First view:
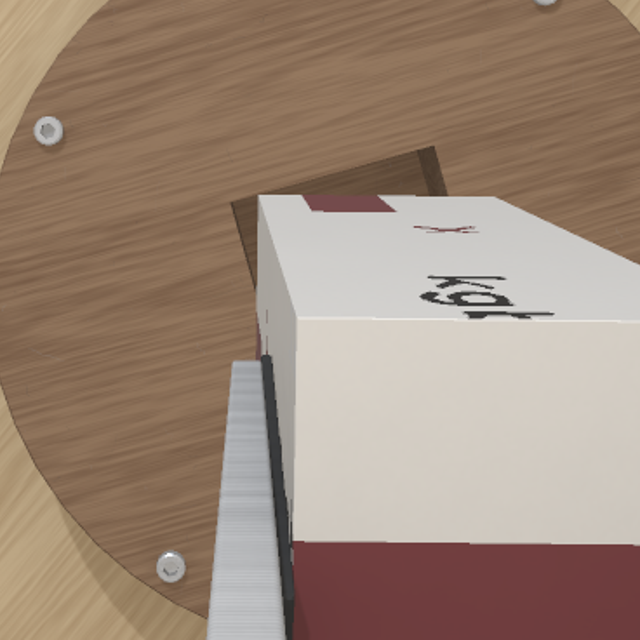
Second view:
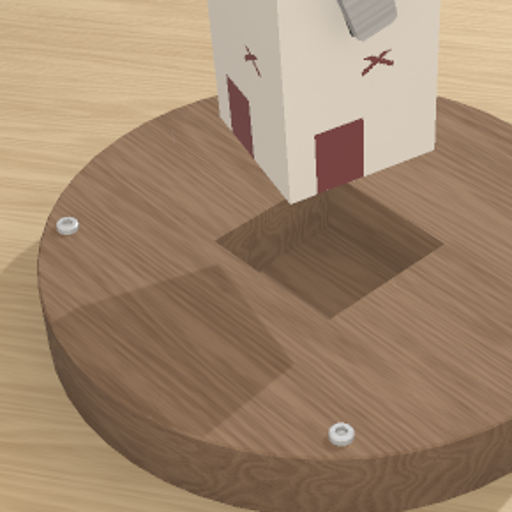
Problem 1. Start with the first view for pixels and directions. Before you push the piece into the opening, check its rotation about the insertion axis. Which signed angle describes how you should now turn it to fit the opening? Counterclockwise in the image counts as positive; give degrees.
+16°
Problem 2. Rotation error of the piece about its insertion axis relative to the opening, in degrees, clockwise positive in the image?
+16
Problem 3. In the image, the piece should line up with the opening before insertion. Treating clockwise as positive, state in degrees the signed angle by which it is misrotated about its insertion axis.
+16°
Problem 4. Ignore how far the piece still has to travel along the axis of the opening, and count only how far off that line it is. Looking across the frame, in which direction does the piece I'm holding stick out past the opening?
To the left.
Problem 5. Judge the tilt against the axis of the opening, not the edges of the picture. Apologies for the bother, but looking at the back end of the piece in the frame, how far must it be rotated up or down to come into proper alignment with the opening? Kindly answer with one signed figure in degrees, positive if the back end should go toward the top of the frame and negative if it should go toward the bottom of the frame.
+4°
